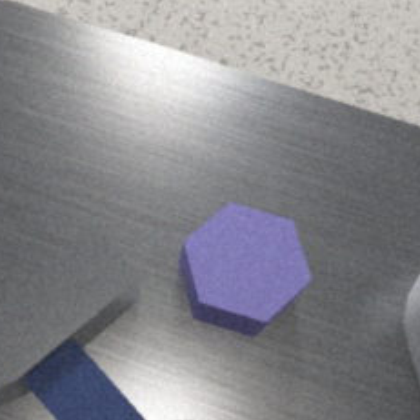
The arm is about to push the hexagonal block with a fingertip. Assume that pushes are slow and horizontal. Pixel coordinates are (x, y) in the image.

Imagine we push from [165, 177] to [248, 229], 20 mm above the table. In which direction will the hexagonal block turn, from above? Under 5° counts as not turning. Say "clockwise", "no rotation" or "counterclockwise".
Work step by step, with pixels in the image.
In the image, it goes mostly right.
The center of mass is at [241, 270]. Projected to the push's height, it's at [244, 264].
The push's line passes above the center of mass.
Pushing right, above the center of mass, turns it clockwise.
Answer: clockwise
